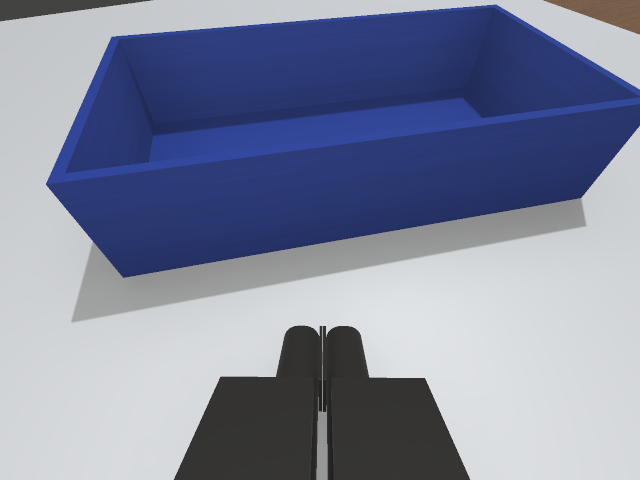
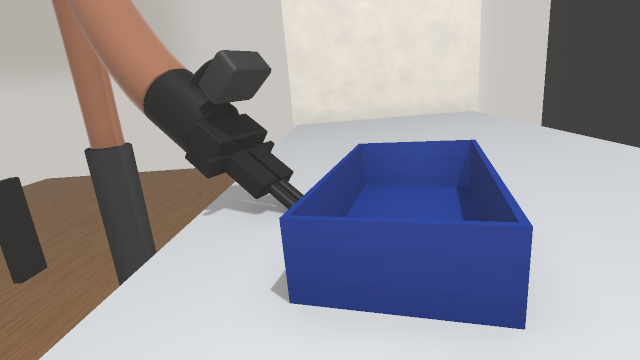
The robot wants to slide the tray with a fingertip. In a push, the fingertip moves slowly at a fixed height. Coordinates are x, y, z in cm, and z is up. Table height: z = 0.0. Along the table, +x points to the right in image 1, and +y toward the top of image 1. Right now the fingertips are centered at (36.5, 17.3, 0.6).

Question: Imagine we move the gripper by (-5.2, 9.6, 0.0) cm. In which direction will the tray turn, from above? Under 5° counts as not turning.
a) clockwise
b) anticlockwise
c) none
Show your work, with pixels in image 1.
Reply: The push goes from (322, 339) to (218, 155).
In image 1, it goes mostly up.
The center of mass is at (342, 130). Projected to the push's height, it's at (341, 148).
The push's line passes left of the center of mass.
Pushing up, left of the center of mass, turns it clockwise.
Answer: a
